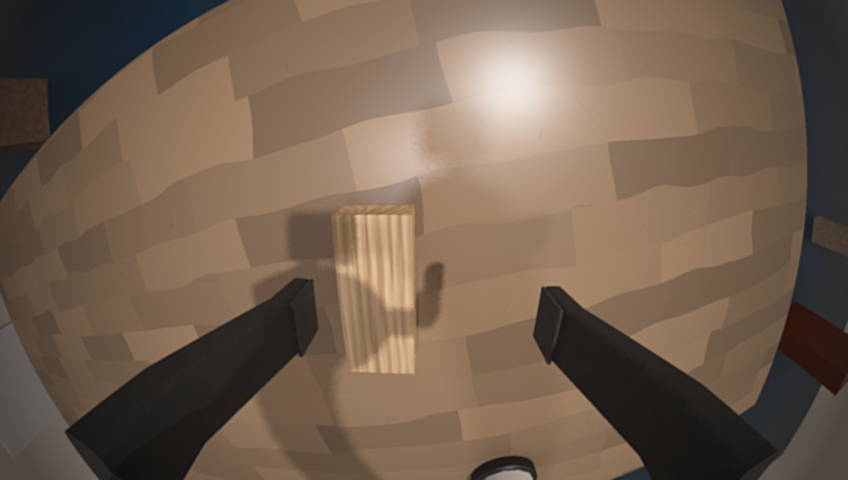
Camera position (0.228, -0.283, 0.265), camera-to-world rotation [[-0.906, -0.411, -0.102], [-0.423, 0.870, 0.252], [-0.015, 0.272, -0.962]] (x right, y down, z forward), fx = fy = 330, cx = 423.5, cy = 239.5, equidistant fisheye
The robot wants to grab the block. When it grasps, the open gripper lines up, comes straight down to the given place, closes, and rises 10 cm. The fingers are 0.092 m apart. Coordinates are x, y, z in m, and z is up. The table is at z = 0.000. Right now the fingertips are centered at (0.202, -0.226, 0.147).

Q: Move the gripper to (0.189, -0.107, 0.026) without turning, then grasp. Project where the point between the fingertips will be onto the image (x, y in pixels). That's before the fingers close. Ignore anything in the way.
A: (383, 357)

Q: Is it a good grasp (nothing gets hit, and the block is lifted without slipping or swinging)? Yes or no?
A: Yes
